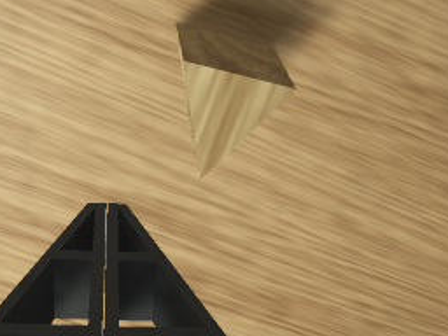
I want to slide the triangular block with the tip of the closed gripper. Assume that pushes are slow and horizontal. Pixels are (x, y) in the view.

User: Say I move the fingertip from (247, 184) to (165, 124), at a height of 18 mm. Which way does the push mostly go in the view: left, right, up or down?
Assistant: left

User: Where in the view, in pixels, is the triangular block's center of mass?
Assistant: (219, 88)

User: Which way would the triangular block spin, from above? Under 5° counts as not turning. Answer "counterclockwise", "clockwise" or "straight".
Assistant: clockwise
